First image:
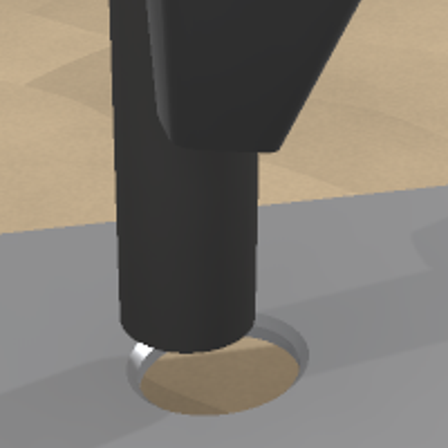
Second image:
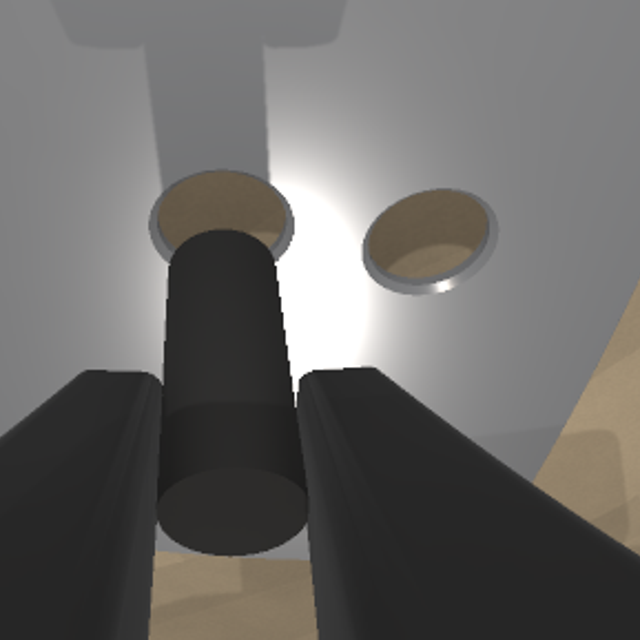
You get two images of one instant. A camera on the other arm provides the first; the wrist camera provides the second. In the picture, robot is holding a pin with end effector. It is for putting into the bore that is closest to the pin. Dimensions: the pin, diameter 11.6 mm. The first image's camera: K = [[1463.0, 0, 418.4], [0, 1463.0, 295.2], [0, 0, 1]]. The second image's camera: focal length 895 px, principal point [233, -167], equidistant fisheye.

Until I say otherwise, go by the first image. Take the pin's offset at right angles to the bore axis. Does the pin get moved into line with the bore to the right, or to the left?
right
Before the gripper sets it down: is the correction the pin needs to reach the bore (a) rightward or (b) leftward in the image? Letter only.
a
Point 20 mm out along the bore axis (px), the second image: [222, 355]
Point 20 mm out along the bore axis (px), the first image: [194, 160]
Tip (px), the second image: [222, 273]
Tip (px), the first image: [188, 315]
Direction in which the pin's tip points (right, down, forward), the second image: [-0.03, -0.12, 0.99]
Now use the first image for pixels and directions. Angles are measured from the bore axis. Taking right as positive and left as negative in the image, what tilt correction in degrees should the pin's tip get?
6°
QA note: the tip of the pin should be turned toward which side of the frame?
Right
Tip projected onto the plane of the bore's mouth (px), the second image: [222, 242]
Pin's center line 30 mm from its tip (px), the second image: [231, 476]
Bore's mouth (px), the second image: [221, 228]
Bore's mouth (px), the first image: [218, 360]
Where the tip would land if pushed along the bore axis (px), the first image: [194, 365]
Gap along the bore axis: 5.3 mm
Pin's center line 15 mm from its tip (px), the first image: [187, 161]
